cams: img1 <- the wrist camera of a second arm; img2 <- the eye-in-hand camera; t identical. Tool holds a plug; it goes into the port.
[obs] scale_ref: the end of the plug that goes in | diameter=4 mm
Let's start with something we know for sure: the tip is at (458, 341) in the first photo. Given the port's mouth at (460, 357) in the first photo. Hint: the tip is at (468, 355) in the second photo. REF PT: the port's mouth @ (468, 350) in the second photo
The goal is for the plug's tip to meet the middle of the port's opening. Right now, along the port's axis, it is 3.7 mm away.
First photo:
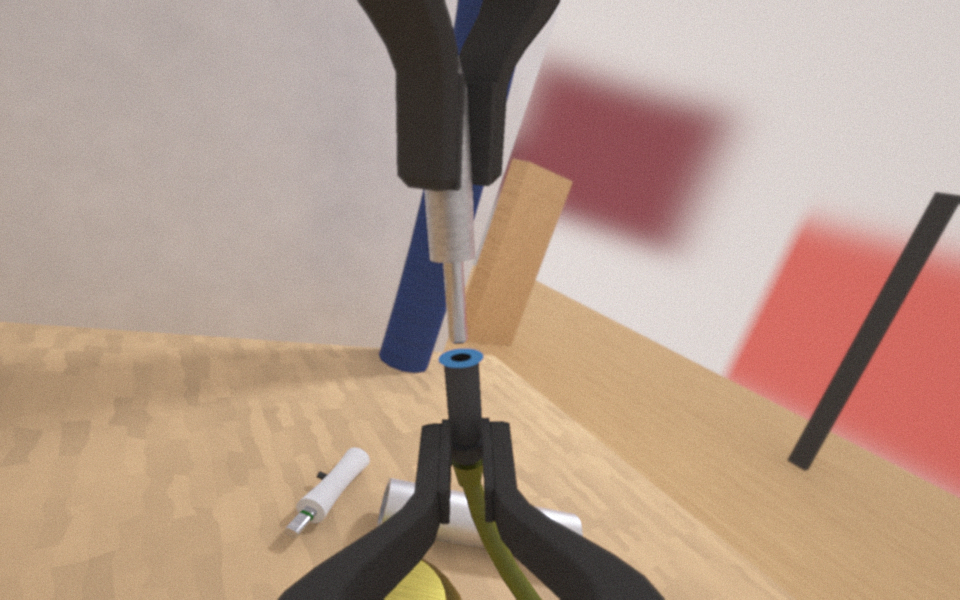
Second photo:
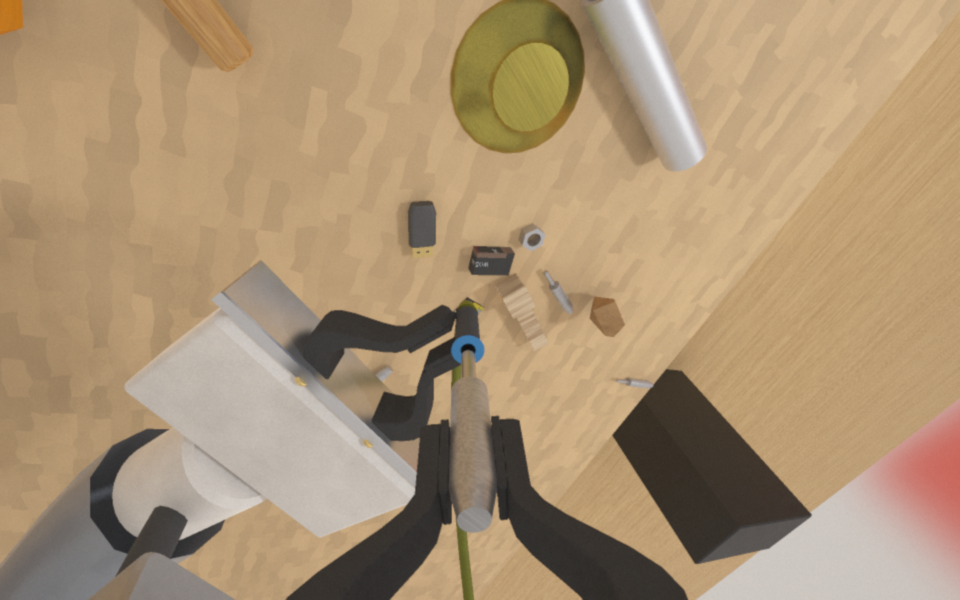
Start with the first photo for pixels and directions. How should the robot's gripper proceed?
It's lined up and straight, so guide it straight in.
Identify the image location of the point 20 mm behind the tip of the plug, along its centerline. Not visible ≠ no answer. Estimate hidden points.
(452, 247)
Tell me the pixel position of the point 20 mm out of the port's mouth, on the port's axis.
(454, 265)
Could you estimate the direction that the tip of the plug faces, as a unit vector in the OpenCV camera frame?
[0.05, 0.95, 0.30]
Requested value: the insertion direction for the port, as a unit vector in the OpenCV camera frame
[0.05, 0.95, 0.30]
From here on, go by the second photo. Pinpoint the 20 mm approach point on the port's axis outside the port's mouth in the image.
(469, 389)
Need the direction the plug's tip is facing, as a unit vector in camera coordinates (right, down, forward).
[-0.04, -0.38, 0.92]
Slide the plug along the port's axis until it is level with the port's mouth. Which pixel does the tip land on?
(467, 349)
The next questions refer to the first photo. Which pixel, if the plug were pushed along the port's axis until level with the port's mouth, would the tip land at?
(459, 357)
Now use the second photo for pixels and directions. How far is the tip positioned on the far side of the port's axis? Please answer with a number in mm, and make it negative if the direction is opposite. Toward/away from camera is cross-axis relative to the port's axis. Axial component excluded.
0
